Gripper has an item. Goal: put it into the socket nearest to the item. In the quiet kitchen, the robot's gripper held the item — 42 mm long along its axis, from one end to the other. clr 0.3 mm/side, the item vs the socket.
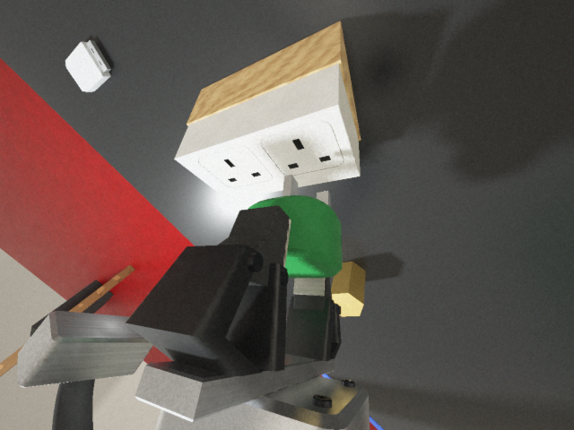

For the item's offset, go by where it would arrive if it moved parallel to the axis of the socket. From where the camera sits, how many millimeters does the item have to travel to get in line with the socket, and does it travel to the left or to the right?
1 mm, to the right
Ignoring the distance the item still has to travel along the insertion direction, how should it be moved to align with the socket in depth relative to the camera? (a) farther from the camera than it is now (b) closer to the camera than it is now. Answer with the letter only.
a
